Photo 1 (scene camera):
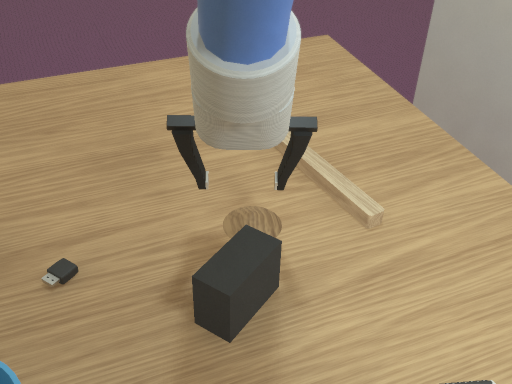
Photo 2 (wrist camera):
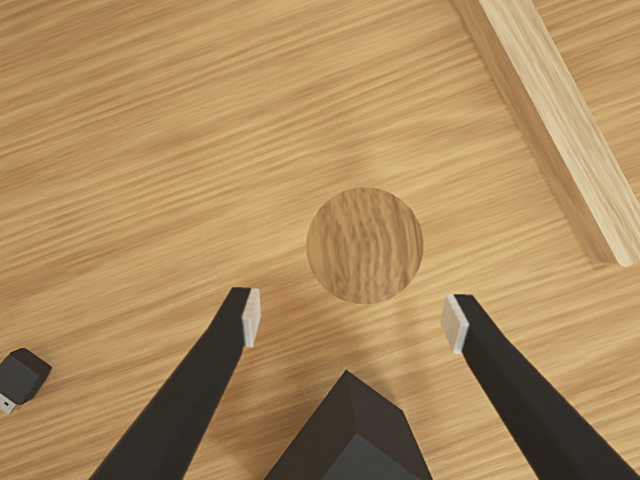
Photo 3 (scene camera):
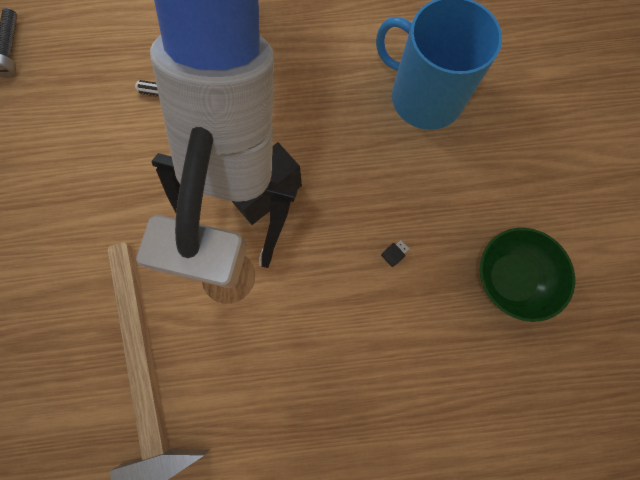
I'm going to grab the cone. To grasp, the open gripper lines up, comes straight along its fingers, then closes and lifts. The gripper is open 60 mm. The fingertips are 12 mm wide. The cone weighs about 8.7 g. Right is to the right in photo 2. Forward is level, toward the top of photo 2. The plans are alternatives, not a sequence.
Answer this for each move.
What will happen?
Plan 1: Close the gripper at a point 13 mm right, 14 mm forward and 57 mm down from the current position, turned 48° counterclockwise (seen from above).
It slips out of the fingers as they lift.
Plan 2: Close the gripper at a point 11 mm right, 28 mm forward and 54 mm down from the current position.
It slips out of the fingers as they lift.
